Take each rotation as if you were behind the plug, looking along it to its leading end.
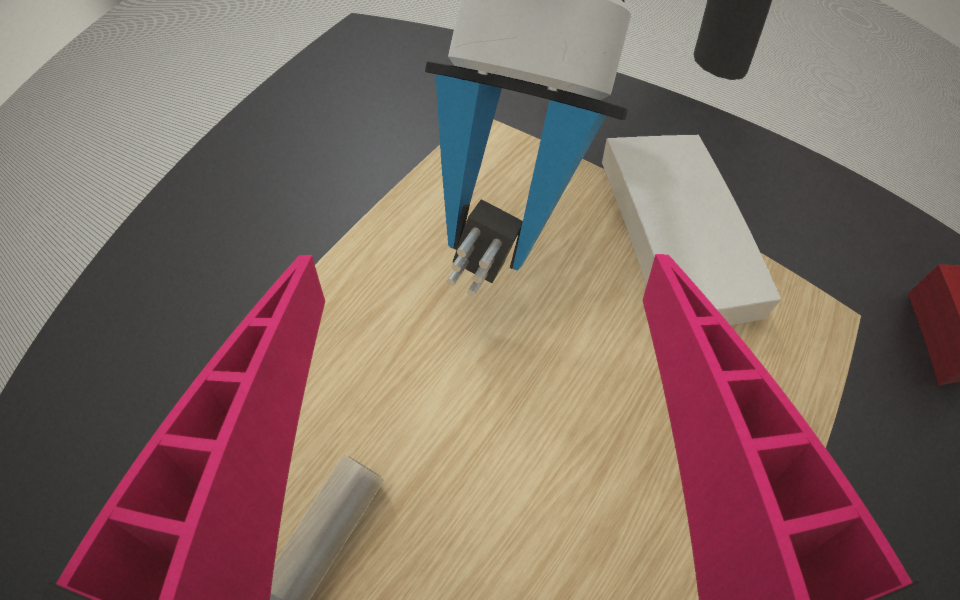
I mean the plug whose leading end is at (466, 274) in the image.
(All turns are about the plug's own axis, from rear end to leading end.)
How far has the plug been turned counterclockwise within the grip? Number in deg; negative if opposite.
14

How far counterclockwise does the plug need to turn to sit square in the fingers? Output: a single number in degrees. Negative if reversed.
-14
